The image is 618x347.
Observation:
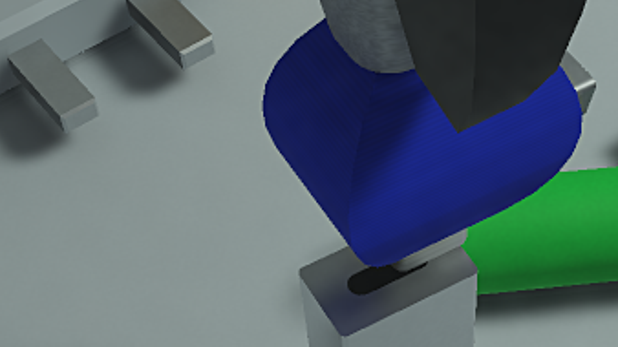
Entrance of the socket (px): [388, 271]
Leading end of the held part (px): [428, 250]
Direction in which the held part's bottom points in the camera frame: [0.02, 0.56, 0.83]
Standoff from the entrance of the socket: 0.2 mm
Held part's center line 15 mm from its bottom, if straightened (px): [428, 166]
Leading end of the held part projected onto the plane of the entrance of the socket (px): [428, 251]
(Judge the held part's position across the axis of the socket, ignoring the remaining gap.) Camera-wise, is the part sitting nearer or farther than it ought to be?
farther
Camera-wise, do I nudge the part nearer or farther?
nearer
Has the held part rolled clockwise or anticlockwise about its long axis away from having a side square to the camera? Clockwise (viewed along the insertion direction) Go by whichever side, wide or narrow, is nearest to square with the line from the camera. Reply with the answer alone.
Anticlockwise
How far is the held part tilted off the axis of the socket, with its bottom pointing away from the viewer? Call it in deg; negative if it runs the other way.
-3
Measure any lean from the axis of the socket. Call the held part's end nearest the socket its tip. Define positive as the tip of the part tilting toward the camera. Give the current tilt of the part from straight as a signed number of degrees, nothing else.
3
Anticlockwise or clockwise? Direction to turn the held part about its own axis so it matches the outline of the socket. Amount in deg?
0 deg
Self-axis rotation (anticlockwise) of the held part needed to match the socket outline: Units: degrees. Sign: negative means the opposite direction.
0
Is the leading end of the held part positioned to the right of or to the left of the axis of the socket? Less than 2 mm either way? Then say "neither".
Right
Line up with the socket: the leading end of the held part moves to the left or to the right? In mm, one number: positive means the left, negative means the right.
4.8
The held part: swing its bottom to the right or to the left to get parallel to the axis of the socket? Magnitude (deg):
2 deg left
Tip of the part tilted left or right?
Right
